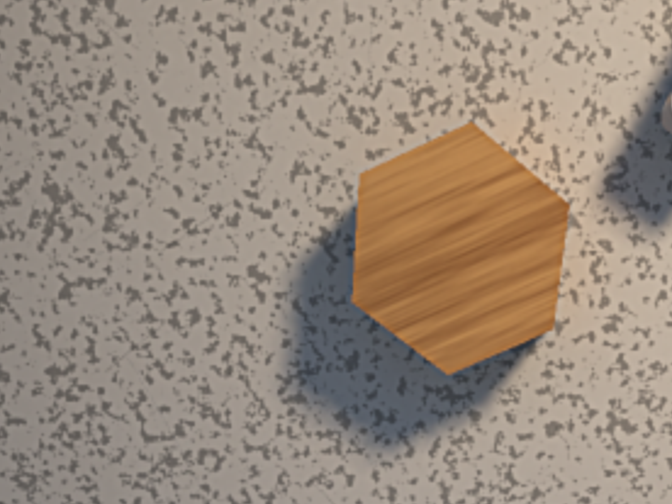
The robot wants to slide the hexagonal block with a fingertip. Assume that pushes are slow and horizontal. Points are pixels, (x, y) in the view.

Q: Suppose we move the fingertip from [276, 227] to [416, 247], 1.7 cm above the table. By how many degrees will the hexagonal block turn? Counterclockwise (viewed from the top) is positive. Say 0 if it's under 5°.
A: 0
